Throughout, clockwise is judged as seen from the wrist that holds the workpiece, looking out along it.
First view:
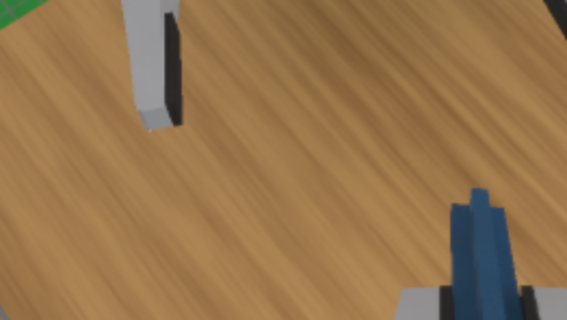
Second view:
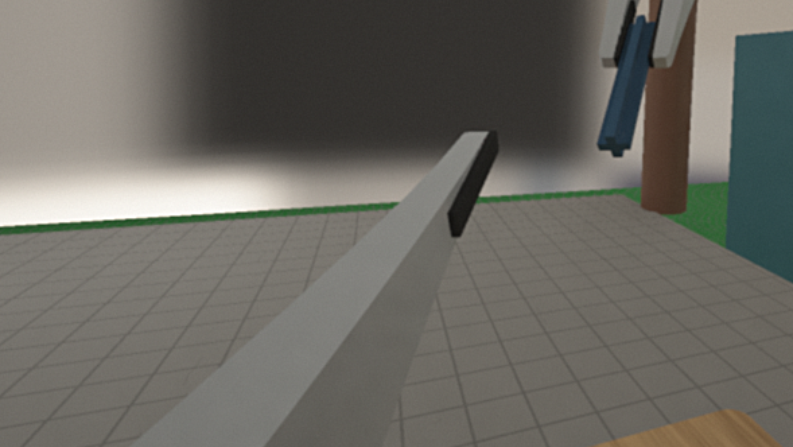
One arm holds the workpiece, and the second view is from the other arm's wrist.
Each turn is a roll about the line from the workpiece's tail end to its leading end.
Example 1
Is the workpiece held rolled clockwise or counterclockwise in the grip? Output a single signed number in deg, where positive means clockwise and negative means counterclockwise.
5
